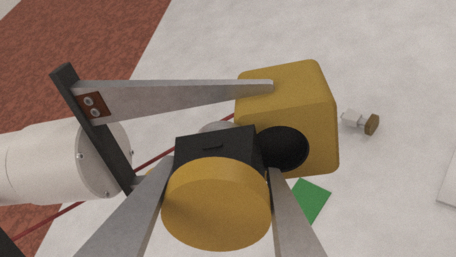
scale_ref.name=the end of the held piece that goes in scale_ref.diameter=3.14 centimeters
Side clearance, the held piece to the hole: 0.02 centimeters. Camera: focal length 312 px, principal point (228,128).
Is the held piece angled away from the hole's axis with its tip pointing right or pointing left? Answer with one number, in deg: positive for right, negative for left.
-1
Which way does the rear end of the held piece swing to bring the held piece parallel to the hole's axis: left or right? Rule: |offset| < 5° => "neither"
neither
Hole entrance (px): (279,150)
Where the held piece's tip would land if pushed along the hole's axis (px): (222,142)
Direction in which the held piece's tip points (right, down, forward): [0.04, -0.58, 0.82]
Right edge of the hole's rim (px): (307,150)
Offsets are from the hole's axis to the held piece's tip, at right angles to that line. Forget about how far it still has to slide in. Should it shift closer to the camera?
No
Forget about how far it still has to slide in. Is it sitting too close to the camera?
Yes
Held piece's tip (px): (222,142)
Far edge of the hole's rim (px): (277,171)
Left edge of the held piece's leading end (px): (196,142)
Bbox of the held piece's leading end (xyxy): [196, 120, 249, 162]
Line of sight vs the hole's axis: 39°
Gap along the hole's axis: 0.0005 m
